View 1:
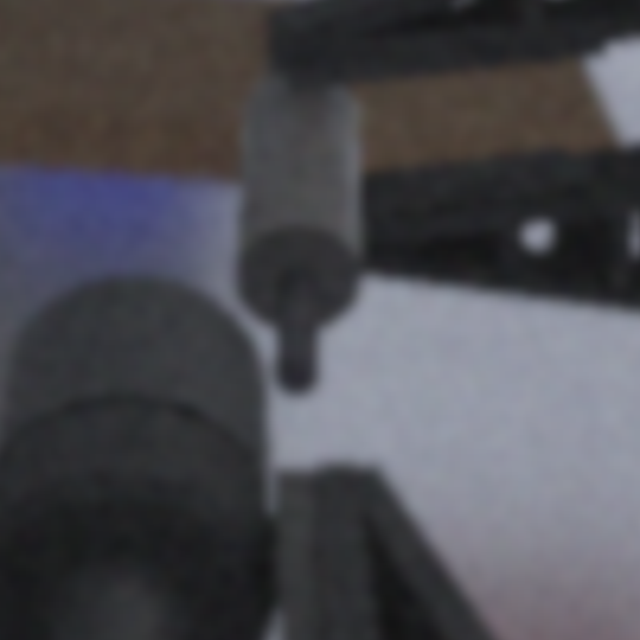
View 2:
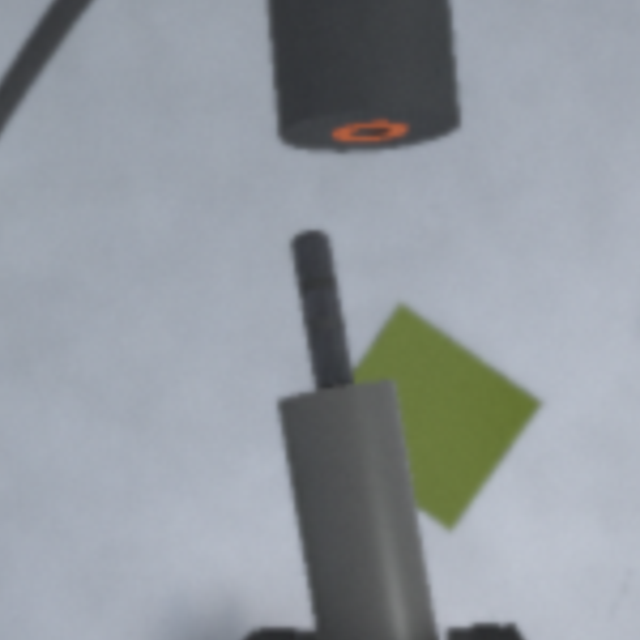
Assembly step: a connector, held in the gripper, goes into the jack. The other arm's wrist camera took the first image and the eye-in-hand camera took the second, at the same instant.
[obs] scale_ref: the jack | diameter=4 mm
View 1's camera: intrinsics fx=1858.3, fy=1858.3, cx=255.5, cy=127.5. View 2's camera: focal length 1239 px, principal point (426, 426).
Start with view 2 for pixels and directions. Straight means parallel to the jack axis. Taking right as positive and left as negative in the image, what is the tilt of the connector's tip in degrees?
-5°
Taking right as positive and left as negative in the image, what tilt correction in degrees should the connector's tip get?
5°
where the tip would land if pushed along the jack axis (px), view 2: (297, 108)
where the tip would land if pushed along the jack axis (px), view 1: (302, 464)
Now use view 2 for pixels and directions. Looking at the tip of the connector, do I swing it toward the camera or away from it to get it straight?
Toward
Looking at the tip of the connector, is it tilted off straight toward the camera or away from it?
Away
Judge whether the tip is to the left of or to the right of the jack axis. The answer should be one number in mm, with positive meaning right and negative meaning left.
-6.4
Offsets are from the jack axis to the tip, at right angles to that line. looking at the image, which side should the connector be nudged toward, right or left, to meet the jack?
right
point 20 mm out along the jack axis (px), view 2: (387, 338)
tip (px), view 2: (308, 233)
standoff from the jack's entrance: 11.0 mm
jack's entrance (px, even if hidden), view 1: (136, 391)
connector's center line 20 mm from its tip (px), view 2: (347, 459)
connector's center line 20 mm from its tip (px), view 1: (298, 241)
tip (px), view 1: (296, 382)
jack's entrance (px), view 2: (370, 131)
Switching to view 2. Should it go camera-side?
No.
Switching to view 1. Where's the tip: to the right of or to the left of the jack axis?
right
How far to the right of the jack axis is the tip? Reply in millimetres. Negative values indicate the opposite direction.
11.2
